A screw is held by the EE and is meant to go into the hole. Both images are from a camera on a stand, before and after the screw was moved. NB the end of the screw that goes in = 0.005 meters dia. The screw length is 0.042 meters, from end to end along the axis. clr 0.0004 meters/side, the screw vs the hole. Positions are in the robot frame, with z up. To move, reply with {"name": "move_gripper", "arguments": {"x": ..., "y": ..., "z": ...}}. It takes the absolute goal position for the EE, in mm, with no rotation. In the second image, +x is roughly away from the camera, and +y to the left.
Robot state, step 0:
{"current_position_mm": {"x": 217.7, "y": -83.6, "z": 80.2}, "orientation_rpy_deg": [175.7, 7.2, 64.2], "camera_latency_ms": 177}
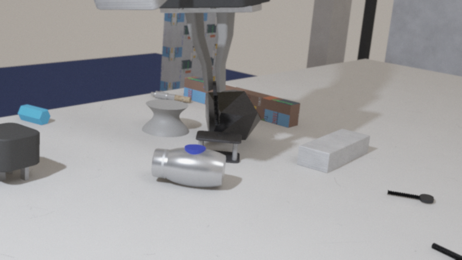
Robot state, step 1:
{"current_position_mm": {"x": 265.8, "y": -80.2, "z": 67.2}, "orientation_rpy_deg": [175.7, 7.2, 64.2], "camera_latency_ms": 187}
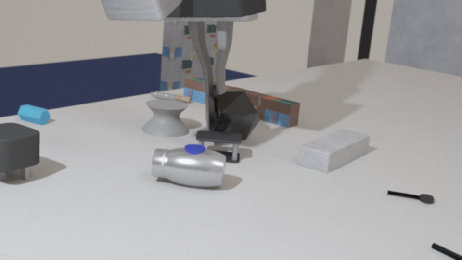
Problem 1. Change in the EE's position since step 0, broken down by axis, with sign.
{"x": 48.1, "y": 3.4, "z": -13.0}
